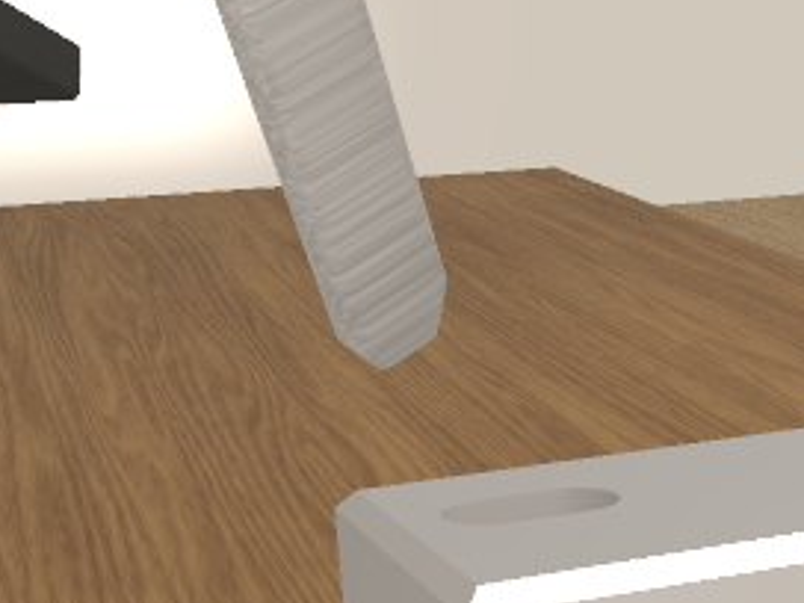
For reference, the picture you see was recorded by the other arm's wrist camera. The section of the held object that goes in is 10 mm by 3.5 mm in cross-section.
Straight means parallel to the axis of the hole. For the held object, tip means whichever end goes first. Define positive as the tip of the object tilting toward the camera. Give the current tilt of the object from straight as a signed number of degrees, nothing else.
-30.9
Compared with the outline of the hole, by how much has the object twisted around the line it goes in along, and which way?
Anticlockwise, 15.4°.
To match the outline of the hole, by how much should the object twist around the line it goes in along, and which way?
Clockwise, 15.4°.
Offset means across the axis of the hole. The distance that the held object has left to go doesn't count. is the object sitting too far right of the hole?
no
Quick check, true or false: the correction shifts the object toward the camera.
False
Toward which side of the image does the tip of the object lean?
Right
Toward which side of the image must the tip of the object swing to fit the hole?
Left
